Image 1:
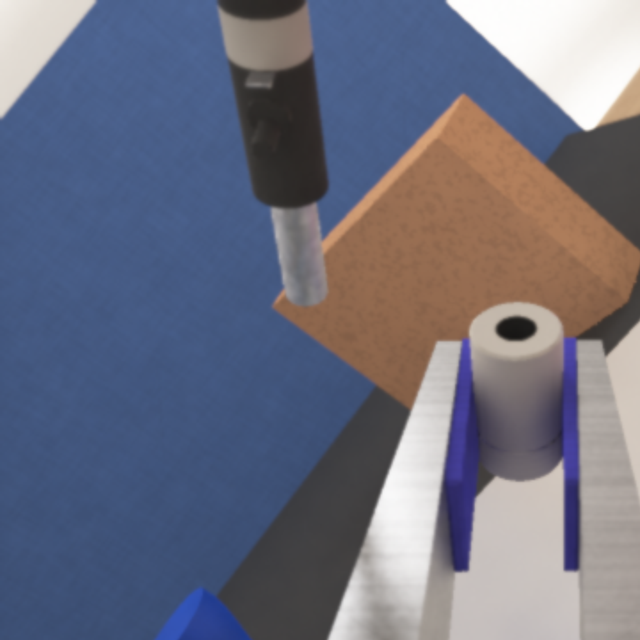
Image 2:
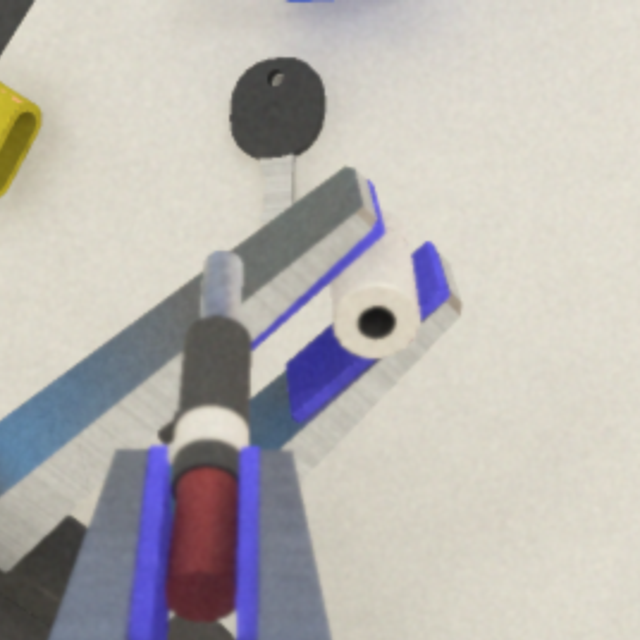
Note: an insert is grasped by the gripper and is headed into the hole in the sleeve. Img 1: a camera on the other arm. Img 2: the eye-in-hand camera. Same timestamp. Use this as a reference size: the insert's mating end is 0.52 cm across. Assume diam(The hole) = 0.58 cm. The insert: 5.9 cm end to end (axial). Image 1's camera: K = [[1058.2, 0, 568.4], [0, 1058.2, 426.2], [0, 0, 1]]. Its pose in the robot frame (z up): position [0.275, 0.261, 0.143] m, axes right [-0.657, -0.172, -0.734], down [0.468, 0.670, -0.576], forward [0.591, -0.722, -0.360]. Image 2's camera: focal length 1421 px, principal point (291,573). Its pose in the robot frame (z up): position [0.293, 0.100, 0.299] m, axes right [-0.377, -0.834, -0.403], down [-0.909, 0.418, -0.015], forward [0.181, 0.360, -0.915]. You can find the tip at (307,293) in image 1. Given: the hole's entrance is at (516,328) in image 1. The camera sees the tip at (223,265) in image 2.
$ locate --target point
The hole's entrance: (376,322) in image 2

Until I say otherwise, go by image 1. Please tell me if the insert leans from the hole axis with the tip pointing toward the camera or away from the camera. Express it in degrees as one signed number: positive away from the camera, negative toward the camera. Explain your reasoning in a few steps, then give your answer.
If it were straight, the insert would be seen about 55° from end-on
It's seen about 49° from end-on
Its rear end leans 55 - 49 = 6° toward the camera, so its tip points away from the camera
=> +6
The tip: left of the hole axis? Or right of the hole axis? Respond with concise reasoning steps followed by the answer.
Tip at (307,293), hole at (516,328)
Gap along the axis ≈ 9.8 mm
Pushed straight in, it lands at (319,353)
Its miss has a component of 198.4 px left
Scale that way ≈ 7.5 px/mm
Offset = 198.4 / 7.5 = 26.5 mm
=> Left
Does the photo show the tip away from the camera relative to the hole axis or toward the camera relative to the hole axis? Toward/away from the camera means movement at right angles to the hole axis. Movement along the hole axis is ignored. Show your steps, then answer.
Image 1: tip at (307,293), hole at (516,328)
Image 2: tip at (223,265), hole at (376,322)
Let g be the gap along the axis, d the offset away from image 1's camera, and s the offset to the right in image 1
s ≈ -26.5 mm
In image 1 it looks 5.4 mm out along the axis: 0.79 g + 0.61 d + 0.07 s = 5.4
In image 2 it looks -9.9 mm out along the axis: 0.53 g - 0.61 d + 0.59 s = -9.9
Solving: g = 9.8 mm, d = -0.9 mm
=> Toward
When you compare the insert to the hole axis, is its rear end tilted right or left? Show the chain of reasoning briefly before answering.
Tip at (307,293)
30 mm back along its center line: (274,76)
If it were straight, that would be at (260,63)
The difference has a component of 14.5 px right
At about 9.65 px/mm, that's 14.5 / 9.65 = 1.5 mm
Its rear end leans asin(1.5 / 30) = 3° that way, so its tip points left
=> Right
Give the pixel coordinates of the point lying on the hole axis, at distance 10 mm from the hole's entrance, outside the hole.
(513,267)
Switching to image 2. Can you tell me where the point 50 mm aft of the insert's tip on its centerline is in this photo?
(205,538)
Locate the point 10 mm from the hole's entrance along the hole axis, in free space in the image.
(380,360)
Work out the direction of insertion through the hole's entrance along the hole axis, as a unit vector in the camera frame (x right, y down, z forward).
[-0.01, -0.67, 0.74]
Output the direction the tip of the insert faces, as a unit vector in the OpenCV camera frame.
[0.01, -0.75, 0.67]
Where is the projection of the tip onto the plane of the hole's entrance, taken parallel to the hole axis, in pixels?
(224,230)
